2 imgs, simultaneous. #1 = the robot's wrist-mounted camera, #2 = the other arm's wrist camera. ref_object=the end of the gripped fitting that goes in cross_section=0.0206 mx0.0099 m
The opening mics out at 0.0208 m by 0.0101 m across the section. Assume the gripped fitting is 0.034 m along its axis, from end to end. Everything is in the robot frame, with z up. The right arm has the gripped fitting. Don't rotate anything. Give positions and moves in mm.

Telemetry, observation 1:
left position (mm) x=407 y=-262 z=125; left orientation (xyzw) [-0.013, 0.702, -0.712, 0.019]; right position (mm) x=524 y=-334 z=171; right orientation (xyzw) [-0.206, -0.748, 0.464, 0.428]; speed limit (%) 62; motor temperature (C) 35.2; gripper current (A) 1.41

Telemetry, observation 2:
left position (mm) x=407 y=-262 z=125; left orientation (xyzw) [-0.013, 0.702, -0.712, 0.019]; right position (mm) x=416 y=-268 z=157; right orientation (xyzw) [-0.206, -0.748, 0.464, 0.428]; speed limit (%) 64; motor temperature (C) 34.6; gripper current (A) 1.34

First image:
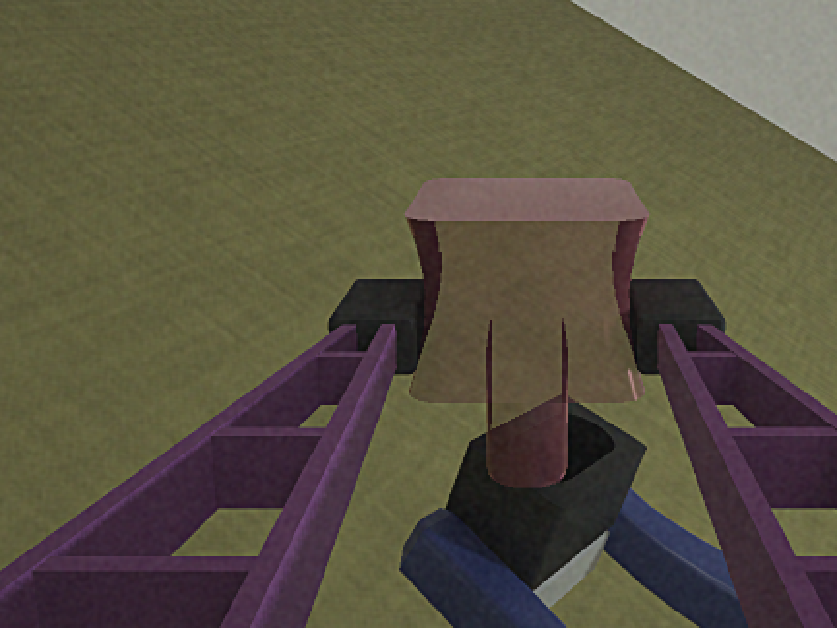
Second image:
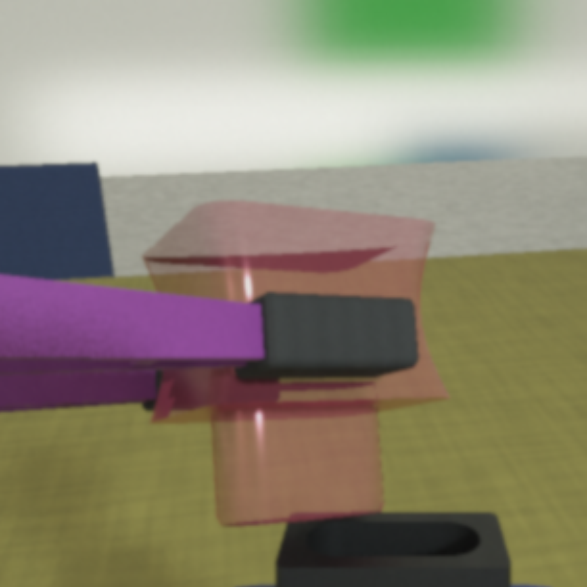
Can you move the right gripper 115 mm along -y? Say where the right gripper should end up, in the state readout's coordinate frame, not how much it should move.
x=416 y=-383 z=157
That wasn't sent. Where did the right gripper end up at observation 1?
x=524 y=-334 z=171
